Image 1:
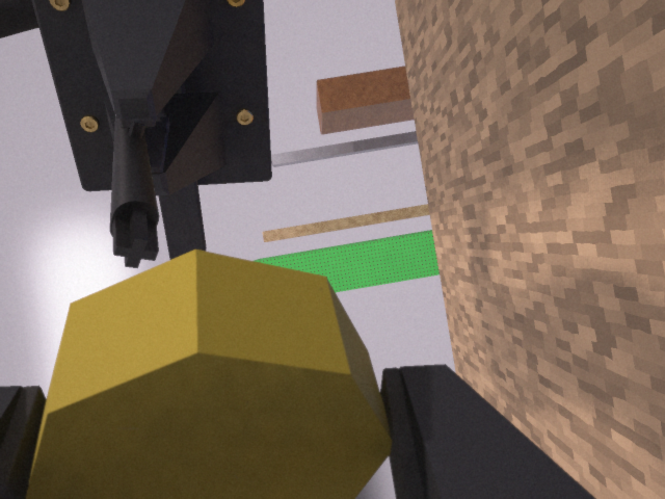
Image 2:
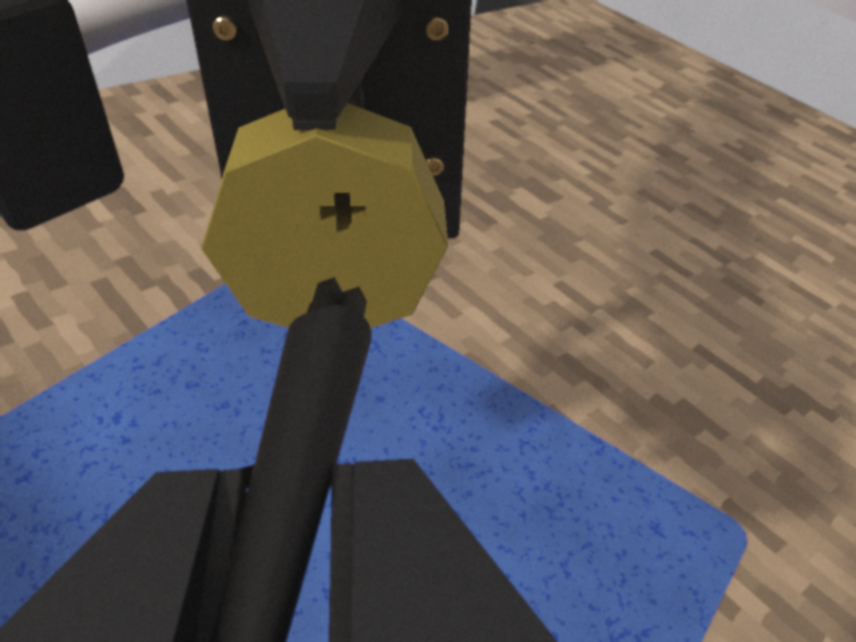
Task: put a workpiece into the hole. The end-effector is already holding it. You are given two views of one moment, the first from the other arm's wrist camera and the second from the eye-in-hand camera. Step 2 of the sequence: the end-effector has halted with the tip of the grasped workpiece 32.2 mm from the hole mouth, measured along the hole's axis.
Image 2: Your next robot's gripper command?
Swing the workpiece's rear end 6 degrees to the right and 4 degrees away from the viewer, pivoting on its leading end. Turn it 23 degrees clockwise, as seen from its rear end. Move the workpiece 6.1 mm away from the viewer. Then push it straight in.
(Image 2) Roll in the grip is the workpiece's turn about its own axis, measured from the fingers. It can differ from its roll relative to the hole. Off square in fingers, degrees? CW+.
-23°
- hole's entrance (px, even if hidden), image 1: (164, 390)
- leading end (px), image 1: (136, 253)
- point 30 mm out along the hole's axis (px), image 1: (169, 253)
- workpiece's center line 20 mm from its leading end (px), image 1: (132, 184)
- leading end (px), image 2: (338, 300)
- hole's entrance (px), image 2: (342, 213)
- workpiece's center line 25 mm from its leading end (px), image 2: (305, 425)
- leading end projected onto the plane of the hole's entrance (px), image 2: (348, 182)
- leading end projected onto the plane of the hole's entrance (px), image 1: (121, 401)
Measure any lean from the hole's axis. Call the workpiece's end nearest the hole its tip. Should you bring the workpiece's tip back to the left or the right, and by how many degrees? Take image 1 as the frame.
The left, 6°
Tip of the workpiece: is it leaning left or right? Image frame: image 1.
Right.
